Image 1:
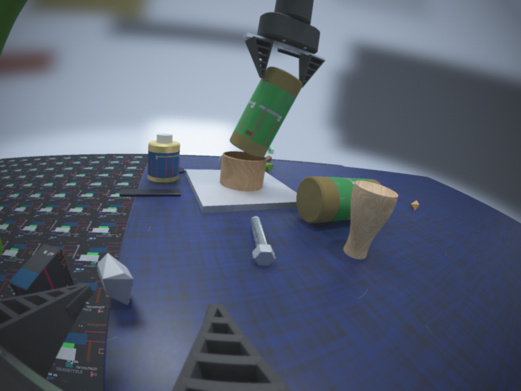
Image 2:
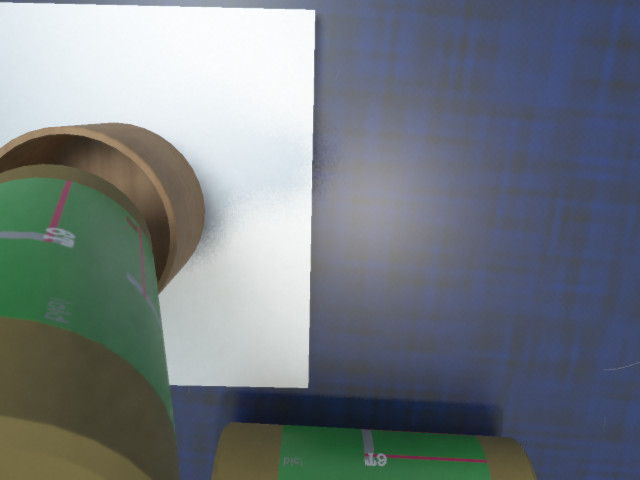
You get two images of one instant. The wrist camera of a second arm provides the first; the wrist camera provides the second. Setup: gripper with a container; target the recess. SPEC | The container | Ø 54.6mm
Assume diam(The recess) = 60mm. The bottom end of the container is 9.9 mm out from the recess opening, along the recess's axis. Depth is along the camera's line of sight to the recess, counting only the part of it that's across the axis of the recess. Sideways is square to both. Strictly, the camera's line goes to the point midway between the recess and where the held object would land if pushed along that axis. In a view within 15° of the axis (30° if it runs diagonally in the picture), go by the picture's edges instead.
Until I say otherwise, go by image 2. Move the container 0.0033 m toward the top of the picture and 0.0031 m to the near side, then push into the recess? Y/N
No. Swing the container's tail end 15° toward the top of the picture and 13° to the far side, pivoting on its leading end. Then make that move, and slide it straight in.
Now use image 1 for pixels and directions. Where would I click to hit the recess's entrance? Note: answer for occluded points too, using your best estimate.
[244, 155]
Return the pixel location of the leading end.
[246, 149]
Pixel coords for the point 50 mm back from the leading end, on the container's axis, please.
[262, 117]
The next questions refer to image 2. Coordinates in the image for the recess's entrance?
[72, 232]
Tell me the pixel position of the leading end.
[55, 254]
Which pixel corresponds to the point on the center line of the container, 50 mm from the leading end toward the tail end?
[30, 337]
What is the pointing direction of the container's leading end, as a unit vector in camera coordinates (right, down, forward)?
[-0.31, -0.33, 0.89]
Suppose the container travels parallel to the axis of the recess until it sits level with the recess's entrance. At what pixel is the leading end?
[69, 246]
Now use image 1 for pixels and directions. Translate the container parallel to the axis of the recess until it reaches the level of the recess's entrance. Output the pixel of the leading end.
[245, 156]
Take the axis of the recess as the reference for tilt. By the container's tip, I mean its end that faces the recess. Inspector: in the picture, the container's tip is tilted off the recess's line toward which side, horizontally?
Left
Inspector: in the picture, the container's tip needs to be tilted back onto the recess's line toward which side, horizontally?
Right
